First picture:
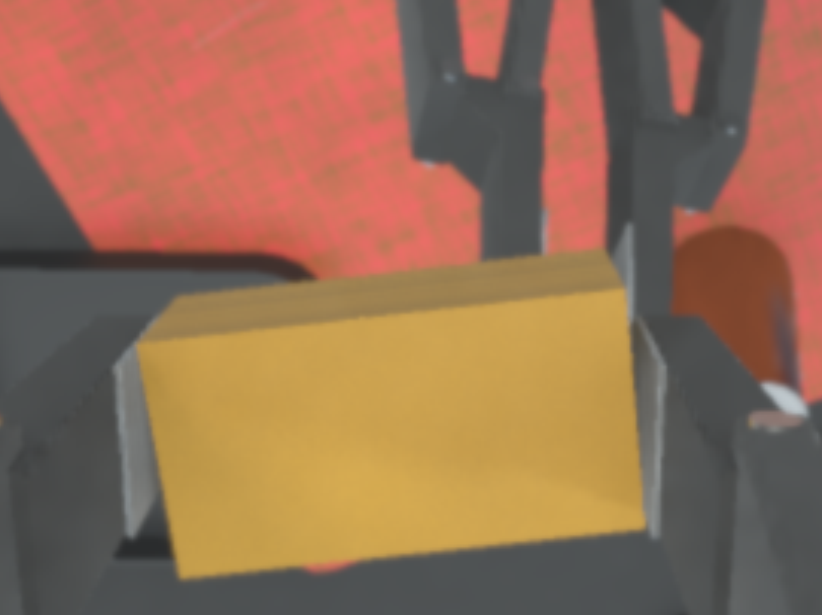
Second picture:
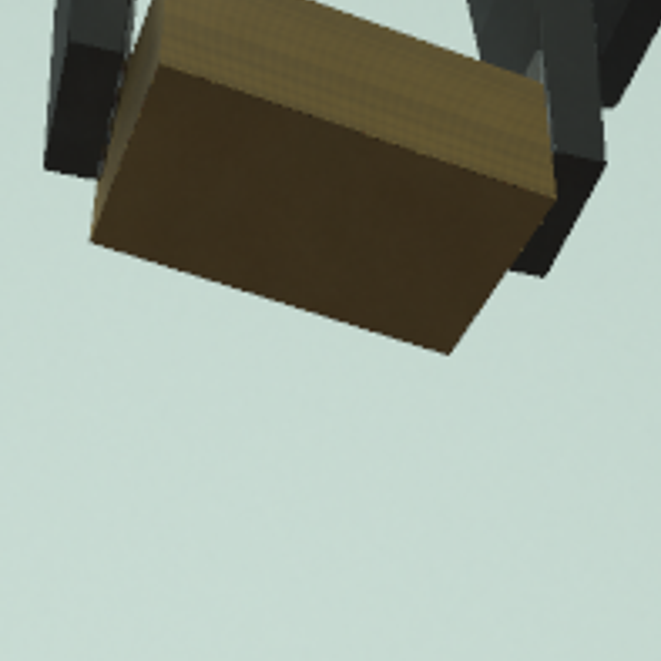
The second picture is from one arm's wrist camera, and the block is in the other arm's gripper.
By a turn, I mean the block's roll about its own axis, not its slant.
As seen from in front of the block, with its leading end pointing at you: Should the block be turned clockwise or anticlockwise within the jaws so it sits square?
anticlockwise
